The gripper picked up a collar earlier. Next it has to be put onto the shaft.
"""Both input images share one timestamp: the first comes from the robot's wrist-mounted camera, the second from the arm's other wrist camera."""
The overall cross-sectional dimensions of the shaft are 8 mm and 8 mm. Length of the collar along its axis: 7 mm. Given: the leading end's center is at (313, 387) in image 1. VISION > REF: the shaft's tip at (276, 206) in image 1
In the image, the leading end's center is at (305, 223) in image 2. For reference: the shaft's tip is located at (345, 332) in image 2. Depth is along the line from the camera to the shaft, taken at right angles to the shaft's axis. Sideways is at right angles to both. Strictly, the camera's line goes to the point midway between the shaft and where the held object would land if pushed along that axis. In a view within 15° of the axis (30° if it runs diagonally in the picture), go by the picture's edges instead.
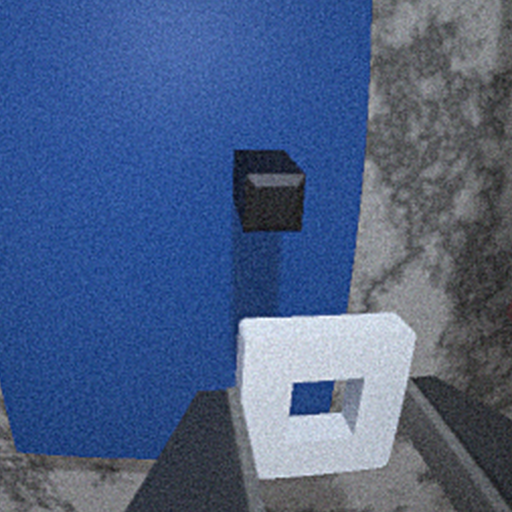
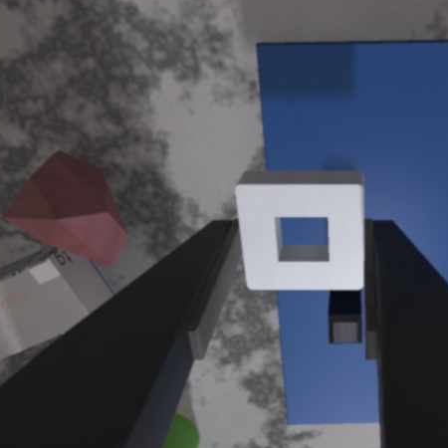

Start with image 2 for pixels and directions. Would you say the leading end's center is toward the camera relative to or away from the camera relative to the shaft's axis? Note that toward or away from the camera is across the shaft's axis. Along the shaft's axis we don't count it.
Toward

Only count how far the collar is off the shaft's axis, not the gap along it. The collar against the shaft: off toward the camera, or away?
toward the camera

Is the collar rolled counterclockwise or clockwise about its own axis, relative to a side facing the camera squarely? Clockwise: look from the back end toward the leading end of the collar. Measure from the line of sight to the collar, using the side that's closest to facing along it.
Counterclockwise

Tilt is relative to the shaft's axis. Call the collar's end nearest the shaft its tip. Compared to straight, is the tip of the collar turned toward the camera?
Yes

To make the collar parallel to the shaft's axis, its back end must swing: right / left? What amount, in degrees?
0°
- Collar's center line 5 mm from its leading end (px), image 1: (321, 405)
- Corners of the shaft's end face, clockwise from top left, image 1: (256, 186), (297, 186), (295, 226), (254, 226)
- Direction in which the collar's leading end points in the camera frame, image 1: [0.00, -0.21, 0.98]
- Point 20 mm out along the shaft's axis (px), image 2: (344, 391)
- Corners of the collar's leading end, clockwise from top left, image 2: (241, 170), (363, 170), (363, 271), (253, 271)
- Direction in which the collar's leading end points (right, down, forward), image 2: [0.00, -0.47, 0.88]
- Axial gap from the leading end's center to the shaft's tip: 1.7 mm
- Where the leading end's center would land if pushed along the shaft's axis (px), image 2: (306, 220)
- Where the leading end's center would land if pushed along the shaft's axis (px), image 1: (311, 380)

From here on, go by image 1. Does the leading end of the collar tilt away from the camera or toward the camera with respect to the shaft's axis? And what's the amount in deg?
6° away

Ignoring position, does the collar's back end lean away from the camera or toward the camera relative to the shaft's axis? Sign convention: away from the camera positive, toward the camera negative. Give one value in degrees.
-6
